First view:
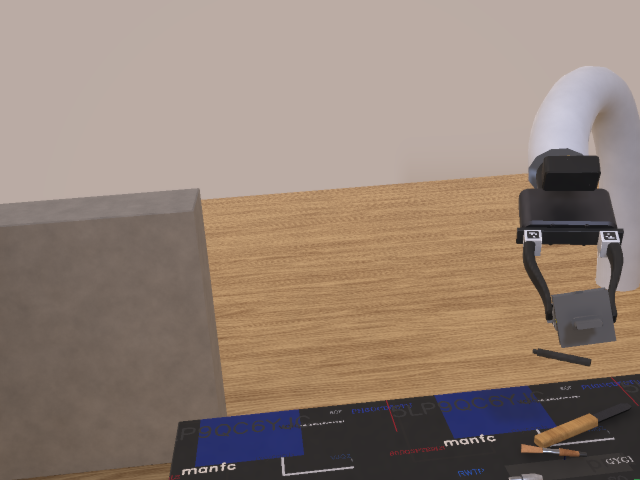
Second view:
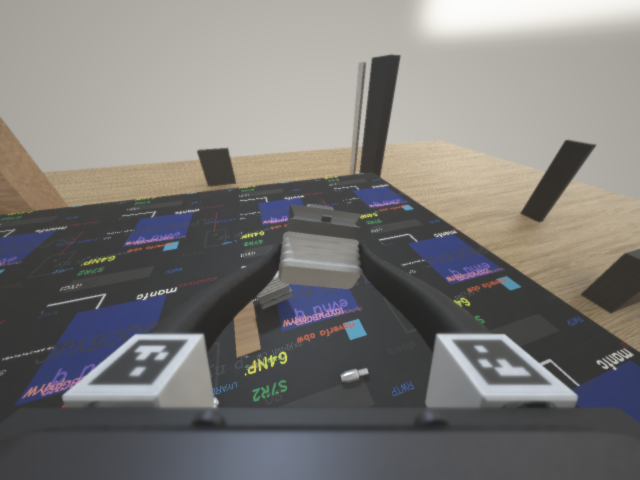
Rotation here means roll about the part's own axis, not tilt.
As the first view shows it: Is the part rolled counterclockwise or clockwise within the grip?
counterclockwise
